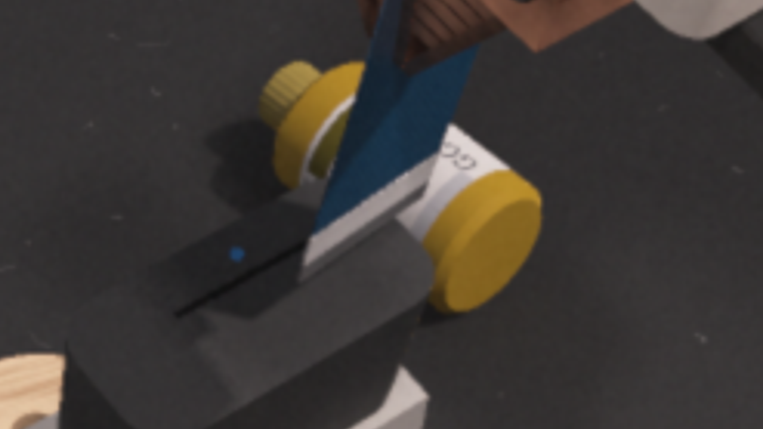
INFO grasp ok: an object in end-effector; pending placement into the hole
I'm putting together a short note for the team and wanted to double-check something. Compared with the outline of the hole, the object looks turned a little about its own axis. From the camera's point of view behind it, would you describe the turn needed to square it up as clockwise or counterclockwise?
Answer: Clockwise

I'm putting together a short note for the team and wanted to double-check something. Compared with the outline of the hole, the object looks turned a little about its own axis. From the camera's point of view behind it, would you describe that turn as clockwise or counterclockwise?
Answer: Counterclockwise

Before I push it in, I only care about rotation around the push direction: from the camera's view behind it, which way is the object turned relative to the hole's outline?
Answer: Counterclockwise

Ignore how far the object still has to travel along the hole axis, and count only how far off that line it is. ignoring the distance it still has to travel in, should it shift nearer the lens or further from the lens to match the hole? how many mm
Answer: nearer the lens, 4.5 mm

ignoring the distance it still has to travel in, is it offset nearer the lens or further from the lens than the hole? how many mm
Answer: further from the lens, 4.5 mm

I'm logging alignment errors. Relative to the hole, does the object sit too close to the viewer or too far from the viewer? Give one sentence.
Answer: It sits too far from the viewer.

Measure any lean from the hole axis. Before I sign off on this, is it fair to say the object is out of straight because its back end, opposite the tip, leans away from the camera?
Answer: Yes

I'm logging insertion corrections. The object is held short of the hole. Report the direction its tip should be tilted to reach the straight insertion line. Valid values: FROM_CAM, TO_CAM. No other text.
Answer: FROM_CAM

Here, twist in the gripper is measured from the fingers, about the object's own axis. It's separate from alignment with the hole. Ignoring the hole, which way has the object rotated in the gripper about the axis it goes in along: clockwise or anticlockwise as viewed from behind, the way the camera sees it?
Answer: anticlockwise

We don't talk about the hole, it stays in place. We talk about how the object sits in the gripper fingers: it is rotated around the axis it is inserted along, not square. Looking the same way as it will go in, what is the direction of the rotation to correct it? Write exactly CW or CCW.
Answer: CW

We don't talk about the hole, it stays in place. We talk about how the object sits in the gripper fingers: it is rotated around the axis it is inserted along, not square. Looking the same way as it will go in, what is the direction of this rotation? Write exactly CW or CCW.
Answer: CCW

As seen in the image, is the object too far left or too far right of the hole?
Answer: Too far right

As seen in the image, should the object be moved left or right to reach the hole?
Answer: Left

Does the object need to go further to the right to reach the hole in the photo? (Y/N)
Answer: N
